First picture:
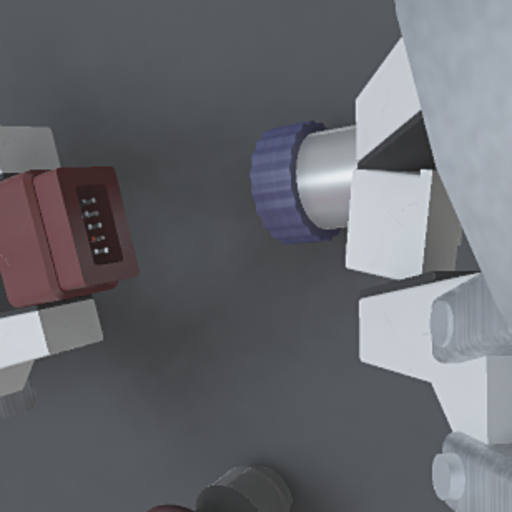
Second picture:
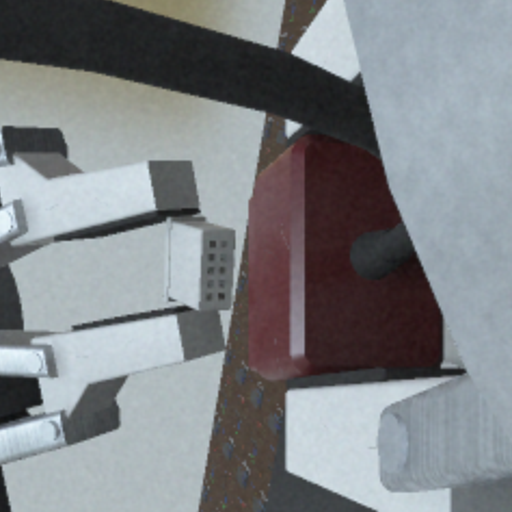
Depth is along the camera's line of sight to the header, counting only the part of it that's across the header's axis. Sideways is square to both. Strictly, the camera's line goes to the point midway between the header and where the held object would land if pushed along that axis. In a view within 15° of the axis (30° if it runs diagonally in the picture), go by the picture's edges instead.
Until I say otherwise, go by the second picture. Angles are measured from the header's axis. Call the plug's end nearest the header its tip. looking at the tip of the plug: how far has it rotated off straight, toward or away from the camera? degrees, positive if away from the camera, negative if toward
+5°

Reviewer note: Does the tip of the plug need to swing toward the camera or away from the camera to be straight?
The tip needs to swing 5° toward the camera.

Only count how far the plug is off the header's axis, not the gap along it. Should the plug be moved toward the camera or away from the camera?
toward the camera

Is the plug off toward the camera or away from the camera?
away from the camera

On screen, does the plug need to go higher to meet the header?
No

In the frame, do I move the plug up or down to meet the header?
down

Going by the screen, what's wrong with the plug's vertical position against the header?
It's high

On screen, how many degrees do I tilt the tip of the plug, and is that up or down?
21°, up

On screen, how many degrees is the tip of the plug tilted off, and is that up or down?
21°, down
